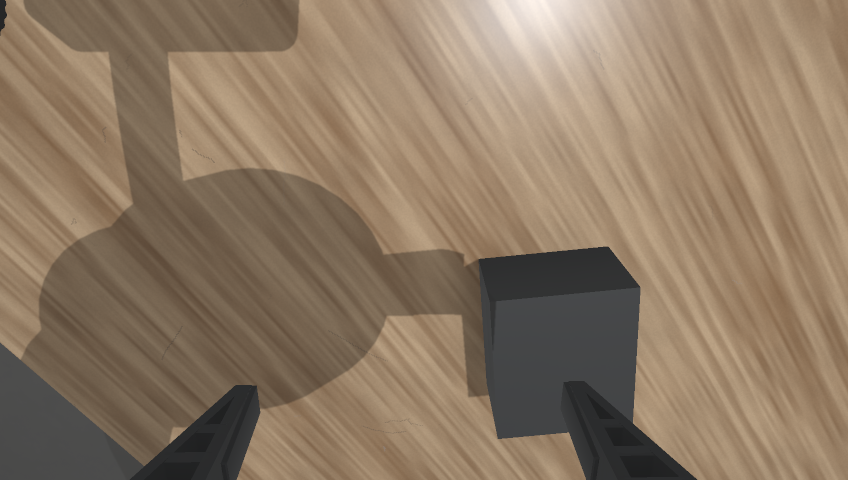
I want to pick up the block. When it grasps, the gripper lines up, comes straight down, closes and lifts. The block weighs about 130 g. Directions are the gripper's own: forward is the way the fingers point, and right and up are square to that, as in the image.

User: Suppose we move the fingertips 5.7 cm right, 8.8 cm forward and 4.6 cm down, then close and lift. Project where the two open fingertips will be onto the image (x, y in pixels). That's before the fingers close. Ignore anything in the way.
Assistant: [459, 350] and [635, 348]

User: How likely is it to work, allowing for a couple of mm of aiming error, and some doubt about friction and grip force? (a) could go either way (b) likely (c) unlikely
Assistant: b
